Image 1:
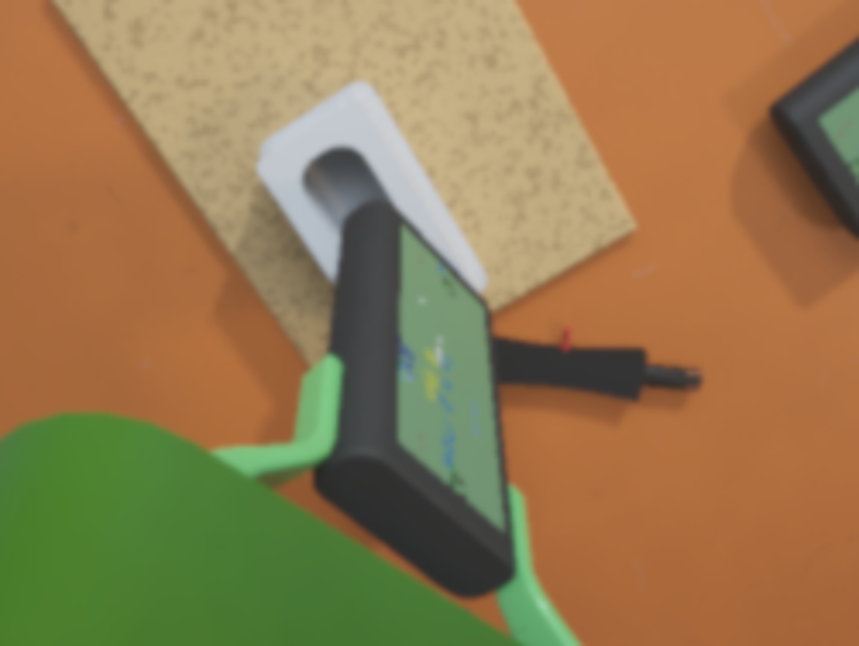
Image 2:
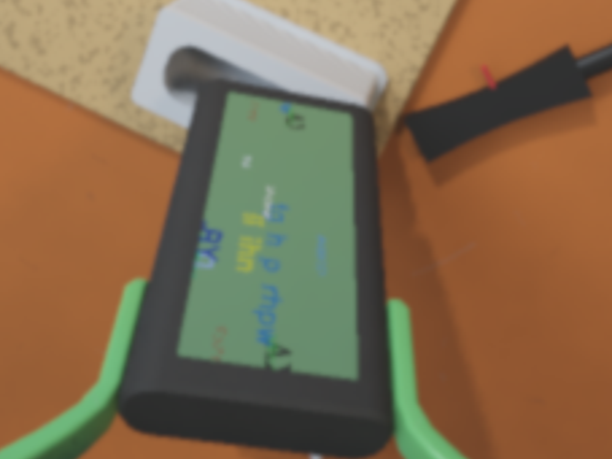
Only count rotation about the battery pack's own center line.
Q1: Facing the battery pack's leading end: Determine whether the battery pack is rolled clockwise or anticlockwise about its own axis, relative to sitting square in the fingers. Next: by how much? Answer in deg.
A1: Anticlockwise, 6°
